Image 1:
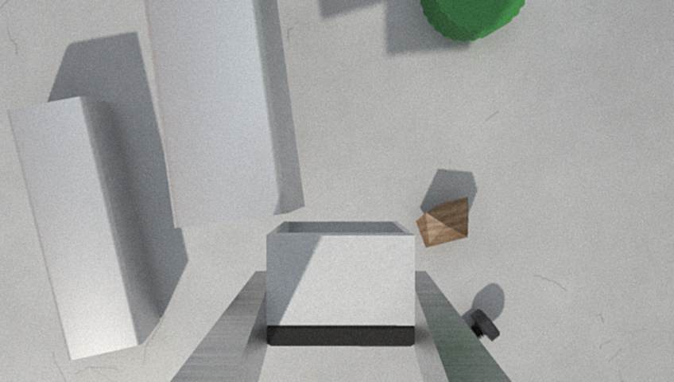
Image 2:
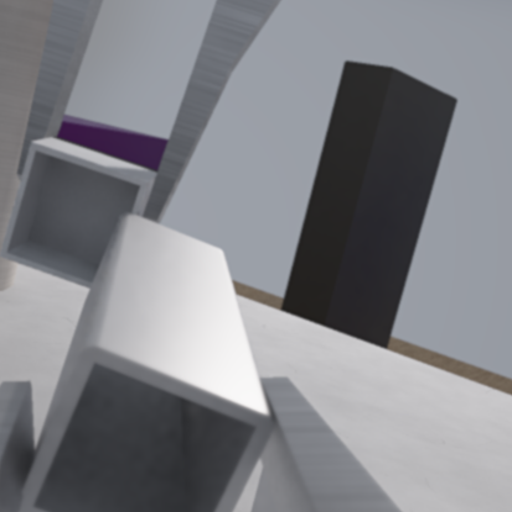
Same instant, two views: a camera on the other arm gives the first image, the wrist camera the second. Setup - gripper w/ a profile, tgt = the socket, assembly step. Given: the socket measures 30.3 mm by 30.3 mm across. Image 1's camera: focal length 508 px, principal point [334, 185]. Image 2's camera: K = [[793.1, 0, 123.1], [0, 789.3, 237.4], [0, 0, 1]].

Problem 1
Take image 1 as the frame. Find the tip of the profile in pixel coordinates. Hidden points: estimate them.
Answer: [245, 216]
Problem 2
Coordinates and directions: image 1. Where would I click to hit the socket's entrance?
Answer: [340, 226]
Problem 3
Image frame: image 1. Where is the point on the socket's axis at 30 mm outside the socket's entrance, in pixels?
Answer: [340, 112]
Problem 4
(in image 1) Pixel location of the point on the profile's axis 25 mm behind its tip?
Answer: [233, 127]
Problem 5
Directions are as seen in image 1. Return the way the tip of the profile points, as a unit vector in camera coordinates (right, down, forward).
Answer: [0.13, 0.99, 0.01]
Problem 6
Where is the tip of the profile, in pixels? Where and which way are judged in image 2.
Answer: [153, 280]
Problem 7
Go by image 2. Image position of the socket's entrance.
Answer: [71, 220]
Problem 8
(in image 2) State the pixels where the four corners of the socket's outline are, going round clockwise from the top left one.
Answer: [35, 150], [140, 185], [107, 288], [6, 252]
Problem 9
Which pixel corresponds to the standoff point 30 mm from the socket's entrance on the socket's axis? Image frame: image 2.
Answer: [41, 239]
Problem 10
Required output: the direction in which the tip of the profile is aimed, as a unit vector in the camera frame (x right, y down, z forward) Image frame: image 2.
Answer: [0.05, -0.22, 0.97]
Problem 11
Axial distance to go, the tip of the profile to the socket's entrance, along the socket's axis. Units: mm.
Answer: 2.2 mm
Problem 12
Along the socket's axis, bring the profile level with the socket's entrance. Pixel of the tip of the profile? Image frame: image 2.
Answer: [154, 278]
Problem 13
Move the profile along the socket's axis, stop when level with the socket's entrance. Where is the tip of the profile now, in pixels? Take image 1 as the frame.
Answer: [245, 224]
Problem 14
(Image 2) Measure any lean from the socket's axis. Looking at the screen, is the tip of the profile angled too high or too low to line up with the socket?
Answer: Too high
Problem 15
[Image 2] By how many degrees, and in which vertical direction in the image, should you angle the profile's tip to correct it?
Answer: 2° down
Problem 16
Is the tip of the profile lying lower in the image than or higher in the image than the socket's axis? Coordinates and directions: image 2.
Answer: Lower
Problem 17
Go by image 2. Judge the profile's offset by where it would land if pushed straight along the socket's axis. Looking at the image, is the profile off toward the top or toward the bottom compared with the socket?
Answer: It's off toward the bottom of the image.
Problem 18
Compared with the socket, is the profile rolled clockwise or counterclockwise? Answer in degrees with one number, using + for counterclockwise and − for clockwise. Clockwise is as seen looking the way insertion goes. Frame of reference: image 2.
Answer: -5
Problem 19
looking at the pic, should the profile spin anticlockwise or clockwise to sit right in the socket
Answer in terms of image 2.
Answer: anticlockwise
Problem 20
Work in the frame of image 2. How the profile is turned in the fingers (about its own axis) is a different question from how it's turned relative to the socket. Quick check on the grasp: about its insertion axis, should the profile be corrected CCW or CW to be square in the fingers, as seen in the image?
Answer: CCW
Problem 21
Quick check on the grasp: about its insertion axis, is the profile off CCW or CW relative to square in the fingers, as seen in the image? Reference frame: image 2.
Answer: CW
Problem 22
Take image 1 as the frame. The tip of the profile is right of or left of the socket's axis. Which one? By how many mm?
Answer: 25.7 mm left
